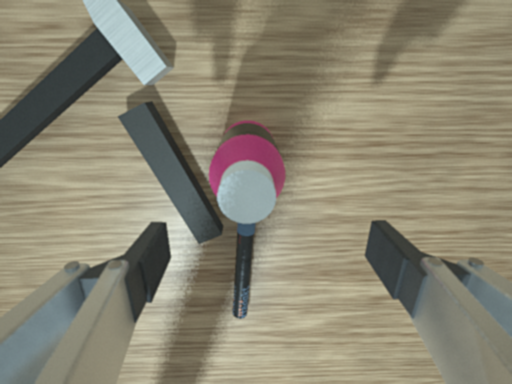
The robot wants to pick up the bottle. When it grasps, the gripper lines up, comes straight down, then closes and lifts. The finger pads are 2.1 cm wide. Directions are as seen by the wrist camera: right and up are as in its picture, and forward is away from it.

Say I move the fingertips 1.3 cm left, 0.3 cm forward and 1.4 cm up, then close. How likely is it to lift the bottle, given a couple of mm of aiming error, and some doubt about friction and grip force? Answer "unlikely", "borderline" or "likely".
likely

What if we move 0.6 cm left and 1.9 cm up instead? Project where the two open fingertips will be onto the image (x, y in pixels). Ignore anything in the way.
(158, 201) and (356, 201)

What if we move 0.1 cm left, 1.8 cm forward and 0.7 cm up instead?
(178, 222) and (352, 221)

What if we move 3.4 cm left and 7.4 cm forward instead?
(157, 222) and (285, 221)

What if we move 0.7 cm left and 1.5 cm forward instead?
(165, 235) and (343, 233)

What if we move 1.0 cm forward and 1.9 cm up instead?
(175, 202) and (359, 201)

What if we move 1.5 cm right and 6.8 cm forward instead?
(218, 223) and (349, 223)

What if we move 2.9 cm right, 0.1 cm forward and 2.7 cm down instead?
(227, 294) and (422, 291)

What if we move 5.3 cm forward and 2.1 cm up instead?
(194, 196) and (335, 196)
